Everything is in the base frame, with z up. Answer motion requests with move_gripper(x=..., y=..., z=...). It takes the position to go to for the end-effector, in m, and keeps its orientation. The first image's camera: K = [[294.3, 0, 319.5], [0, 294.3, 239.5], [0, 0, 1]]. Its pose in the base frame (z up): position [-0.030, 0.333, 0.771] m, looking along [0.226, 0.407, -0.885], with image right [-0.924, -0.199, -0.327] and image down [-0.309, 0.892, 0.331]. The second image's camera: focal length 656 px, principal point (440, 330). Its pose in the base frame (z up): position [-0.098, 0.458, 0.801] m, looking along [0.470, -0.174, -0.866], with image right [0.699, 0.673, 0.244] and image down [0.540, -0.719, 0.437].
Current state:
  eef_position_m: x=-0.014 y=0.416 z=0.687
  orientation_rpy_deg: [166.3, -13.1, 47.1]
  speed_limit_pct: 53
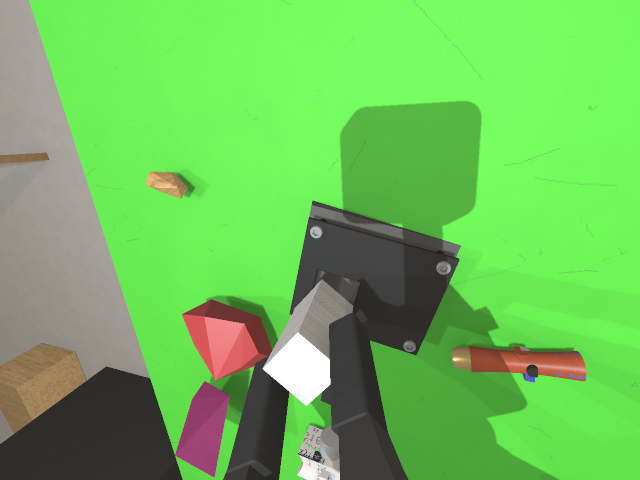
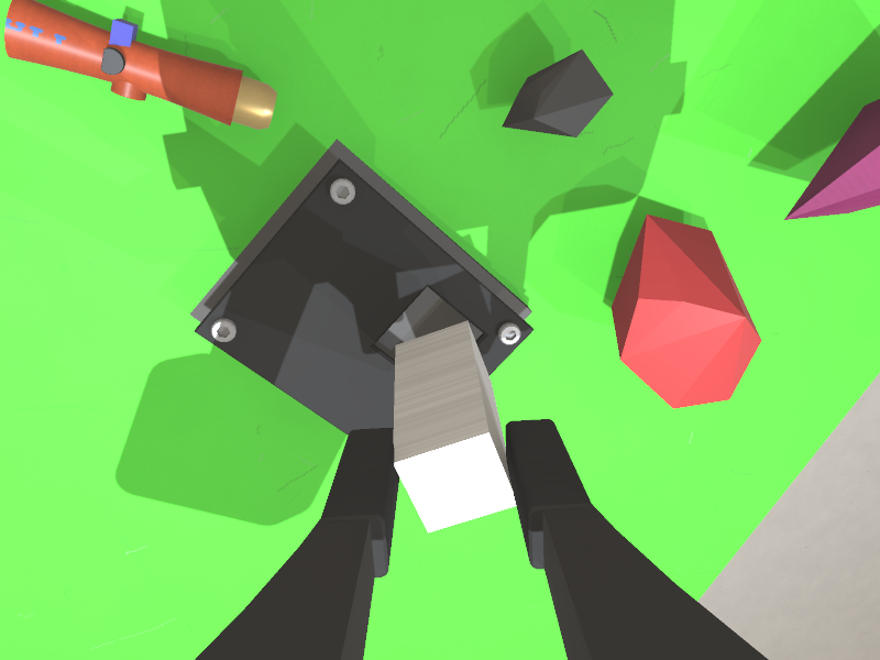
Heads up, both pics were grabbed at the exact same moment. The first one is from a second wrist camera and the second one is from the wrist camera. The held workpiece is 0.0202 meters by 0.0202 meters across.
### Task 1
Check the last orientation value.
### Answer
[166.3, -13.1, 47.1]
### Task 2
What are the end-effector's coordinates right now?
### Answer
x=-0.014 y=0.416 z=0.687
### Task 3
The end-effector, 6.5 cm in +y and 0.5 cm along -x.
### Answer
move_gripper(x=-0.019, y=0.481, z=0.687)
